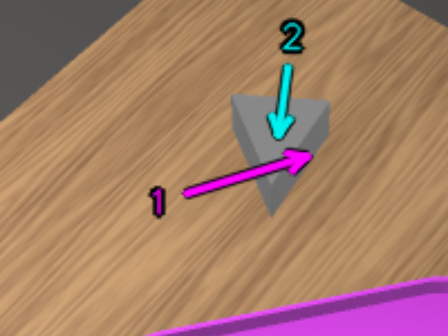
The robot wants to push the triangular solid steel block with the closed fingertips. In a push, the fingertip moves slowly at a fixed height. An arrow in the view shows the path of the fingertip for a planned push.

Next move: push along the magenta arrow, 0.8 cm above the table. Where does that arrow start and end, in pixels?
From (186, 193) to (306, 156)

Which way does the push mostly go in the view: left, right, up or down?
right

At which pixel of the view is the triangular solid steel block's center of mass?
(277, 142)

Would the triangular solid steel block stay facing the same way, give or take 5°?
No
